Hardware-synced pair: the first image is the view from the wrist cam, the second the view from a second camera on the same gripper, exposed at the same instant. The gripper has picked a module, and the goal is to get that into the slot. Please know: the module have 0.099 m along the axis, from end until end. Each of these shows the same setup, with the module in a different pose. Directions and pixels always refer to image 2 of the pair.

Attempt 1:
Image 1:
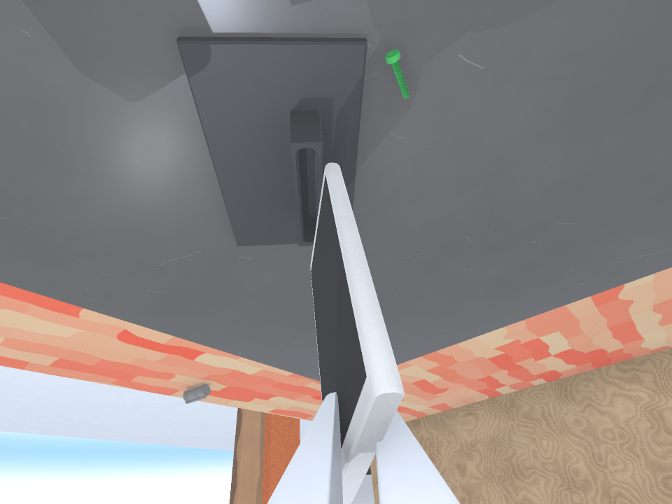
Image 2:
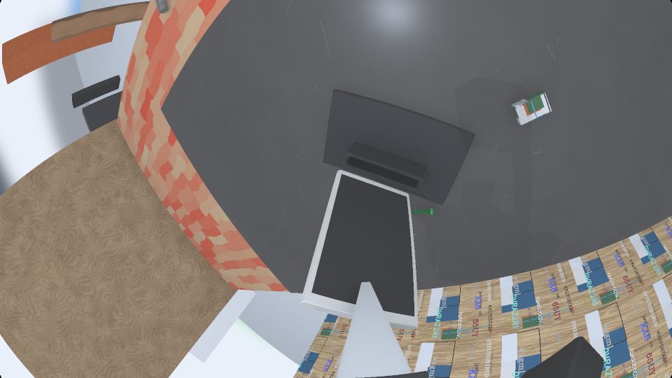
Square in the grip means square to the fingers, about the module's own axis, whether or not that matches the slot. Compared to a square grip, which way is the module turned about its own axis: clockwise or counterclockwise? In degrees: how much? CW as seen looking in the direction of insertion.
clockwise, 22°

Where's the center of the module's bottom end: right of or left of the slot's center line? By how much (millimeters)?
left, 2 mm

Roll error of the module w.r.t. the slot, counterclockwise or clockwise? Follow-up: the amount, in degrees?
clockwise, 9°

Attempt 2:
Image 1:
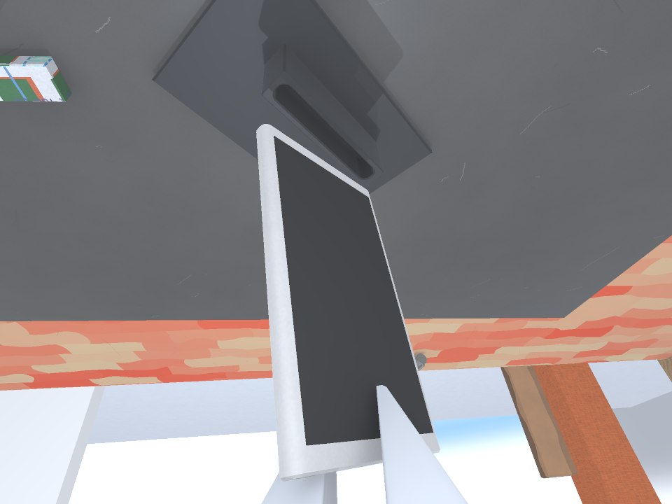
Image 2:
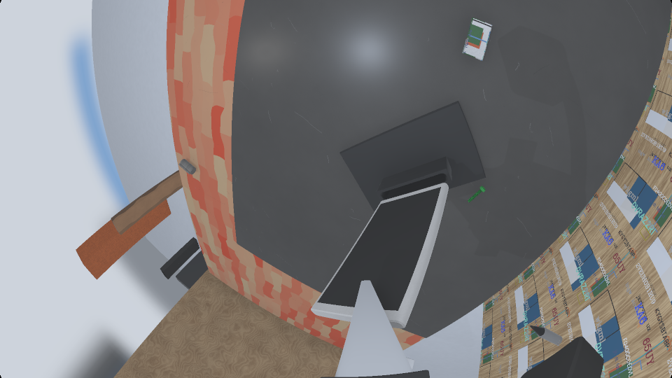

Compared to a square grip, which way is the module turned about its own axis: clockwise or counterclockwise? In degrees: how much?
counterclockwise, 31°

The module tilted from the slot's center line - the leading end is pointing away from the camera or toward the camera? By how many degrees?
toward, 4°

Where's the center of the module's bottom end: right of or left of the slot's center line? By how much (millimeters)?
right, 1 mm

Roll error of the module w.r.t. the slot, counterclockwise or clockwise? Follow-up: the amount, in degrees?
counterclockwise, 3°

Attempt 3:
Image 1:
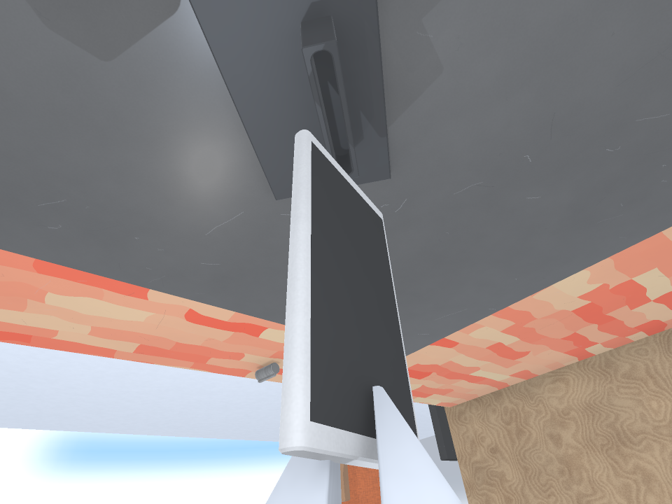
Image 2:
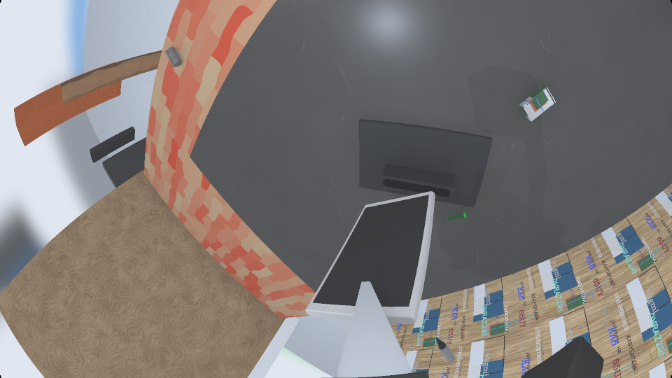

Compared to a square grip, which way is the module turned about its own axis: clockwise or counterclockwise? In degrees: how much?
counterclockwise, 23°

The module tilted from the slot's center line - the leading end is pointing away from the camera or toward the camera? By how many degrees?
away, 2°

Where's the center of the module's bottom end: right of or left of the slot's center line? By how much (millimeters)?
left, 11 mm

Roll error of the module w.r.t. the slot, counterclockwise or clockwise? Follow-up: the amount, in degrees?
counterclockwise, 25°

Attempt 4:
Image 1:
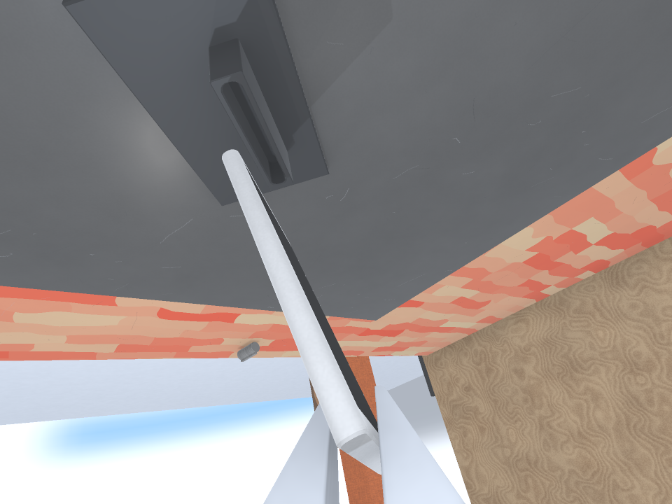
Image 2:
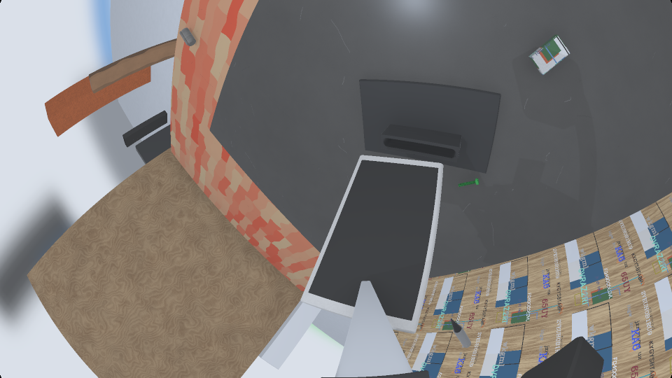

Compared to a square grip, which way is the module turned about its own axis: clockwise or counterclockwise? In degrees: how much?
counterclockwise, 1°

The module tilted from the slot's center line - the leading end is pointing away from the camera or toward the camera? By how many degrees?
toward, 10°

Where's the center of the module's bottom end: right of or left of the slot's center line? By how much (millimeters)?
left, 6 mm

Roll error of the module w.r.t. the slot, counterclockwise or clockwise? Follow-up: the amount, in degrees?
0°

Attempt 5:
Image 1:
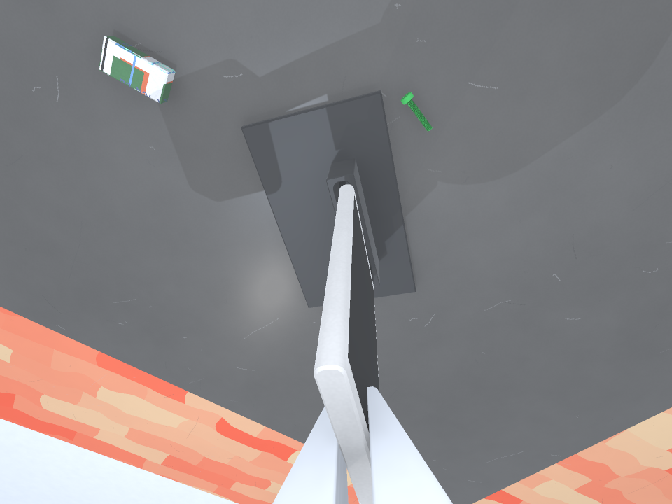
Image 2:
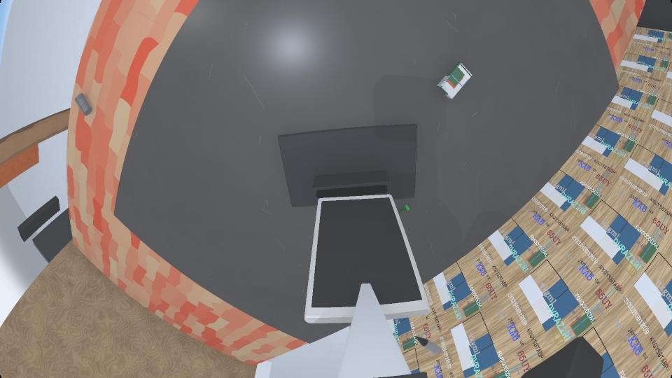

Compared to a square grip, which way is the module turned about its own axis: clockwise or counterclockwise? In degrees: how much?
clockwise, 1°

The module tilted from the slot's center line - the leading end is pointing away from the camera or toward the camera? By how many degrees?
toward, 2°

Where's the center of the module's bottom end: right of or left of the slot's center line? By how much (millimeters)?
right, 2 mm

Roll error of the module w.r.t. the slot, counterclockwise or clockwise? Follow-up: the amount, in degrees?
clockwise, 2°

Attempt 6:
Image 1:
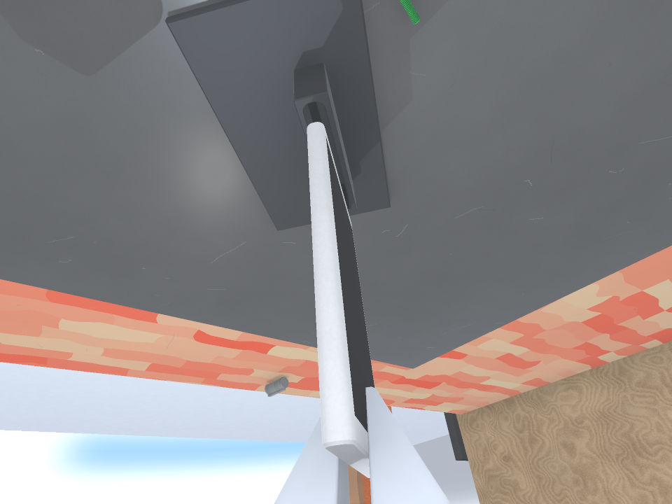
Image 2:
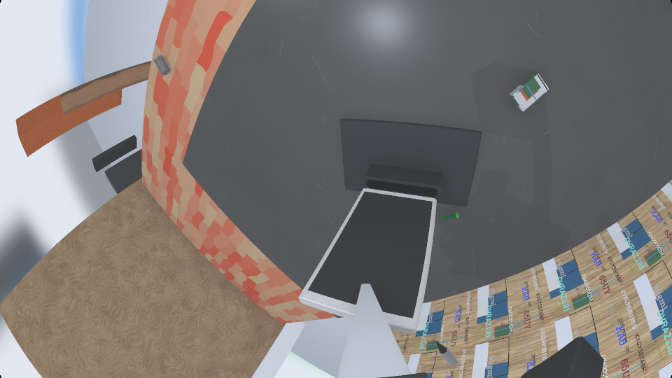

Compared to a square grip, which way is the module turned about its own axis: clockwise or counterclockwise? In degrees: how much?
0°

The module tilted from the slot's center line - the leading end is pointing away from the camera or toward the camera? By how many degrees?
0°

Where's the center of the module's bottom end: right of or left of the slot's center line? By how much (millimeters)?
0 mm

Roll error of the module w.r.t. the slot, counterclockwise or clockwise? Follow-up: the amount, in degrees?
0°
